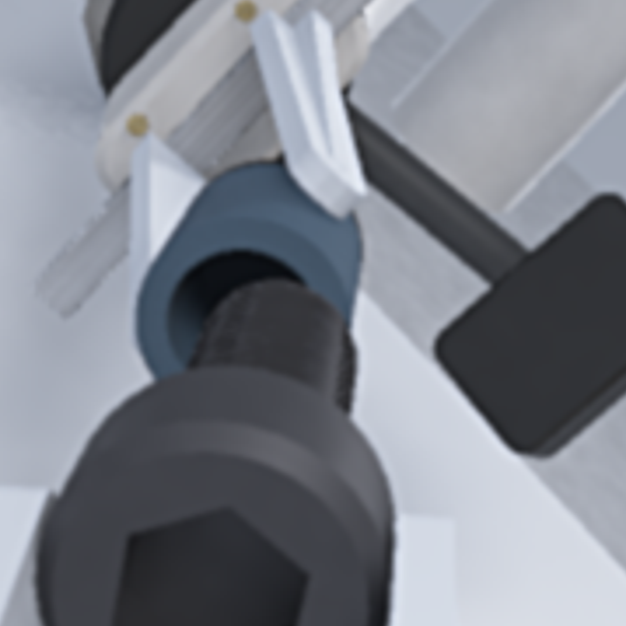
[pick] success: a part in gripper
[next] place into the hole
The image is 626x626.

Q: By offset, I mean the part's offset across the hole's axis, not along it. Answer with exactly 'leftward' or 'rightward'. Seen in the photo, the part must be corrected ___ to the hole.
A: leftward
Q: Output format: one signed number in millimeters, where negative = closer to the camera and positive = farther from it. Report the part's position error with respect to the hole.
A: -5.4
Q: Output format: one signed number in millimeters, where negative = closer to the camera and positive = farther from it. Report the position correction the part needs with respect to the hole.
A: 5.4
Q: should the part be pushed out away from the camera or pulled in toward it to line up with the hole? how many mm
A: pushed out away from the camera, 5.4 mm
